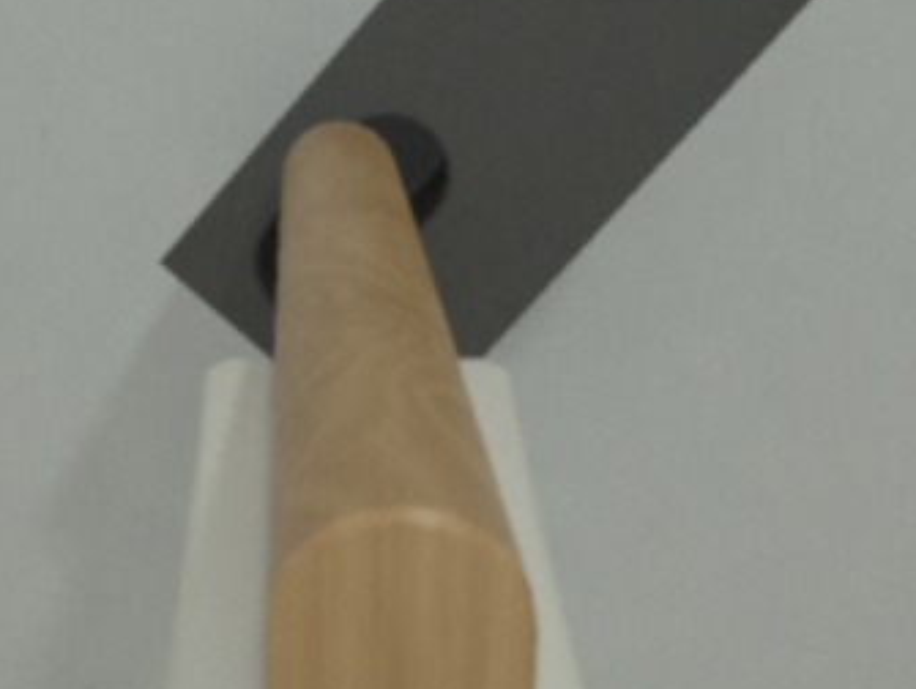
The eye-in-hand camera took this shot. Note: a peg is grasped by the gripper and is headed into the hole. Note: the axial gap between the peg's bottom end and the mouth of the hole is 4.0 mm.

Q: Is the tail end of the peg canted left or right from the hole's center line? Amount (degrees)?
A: 6° right

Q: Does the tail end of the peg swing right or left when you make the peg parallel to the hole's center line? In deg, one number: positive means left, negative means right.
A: 6

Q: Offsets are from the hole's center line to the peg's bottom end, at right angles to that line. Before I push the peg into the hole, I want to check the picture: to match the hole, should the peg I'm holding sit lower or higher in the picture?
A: higher

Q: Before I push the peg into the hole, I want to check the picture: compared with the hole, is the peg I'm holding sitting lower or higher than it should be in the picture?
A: lower

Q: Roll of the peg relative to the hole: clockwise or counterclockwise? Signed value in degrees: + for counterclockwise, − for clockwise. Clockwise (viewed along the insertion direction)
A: 40

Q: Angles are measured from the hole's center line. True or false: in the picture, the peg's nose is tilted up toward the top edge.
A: True
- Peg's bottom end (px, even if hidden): (338, 235)
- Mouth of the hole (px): (350, 219)
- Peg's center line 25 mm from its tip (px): (346, 298)
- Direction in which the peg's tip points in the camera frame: [0.03, -0.21, 0.98]
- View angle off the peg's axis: 16°
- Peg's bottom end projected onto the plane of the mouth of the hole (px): (341, 229)
